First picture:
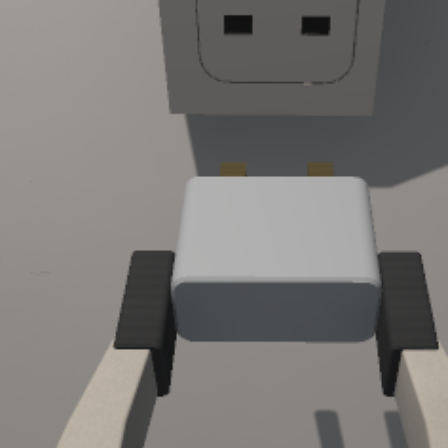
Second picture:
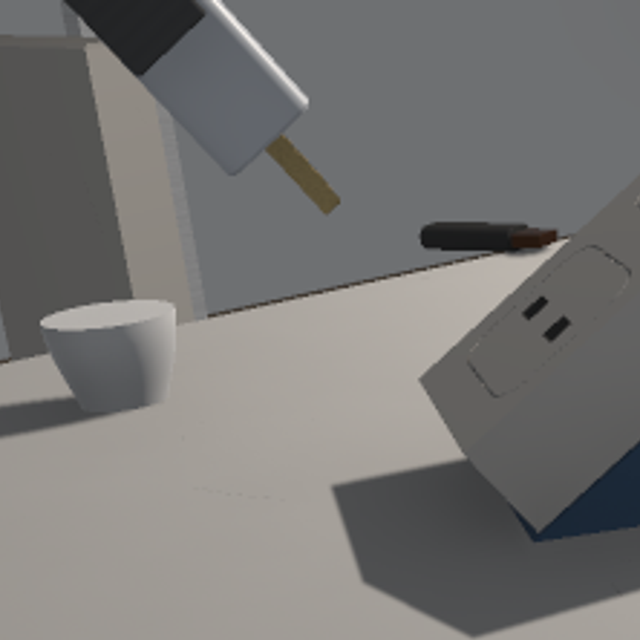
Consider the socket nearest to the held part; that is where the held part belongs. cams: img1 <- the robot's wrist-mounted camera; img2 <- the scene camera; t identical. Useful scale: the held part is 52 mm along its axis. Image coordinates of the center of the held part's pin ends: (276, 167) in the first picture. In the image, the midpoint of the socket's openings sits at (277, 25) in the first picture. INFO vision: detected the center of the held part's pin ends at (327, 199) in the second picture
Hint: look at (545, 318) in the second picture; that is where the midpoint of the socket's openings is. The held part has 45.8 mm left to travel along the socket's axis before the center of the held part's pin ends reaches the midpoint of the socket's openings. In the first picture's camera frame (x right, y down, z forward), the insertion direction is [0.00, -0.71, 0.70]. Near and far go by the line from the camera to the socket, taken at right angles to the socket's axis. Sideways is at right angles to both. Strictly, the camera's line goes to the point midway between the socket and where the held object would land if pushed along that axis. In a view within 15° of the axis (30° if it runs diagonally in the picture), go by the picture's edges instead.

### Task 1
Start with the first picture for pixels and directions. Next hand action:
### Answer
Move the held part 16 mm nearer to the camera. Then slide it straight in.
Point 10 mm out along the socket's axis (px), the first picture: (277, 42)
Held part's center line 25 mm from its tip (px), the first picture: (276, 230)
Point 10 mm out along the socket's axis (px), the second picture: (513, 281)
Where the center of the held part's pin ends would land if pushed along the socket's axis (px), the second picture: (487, 372)
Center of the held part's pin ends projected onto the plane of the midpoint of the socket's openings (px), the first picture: (277, 77)
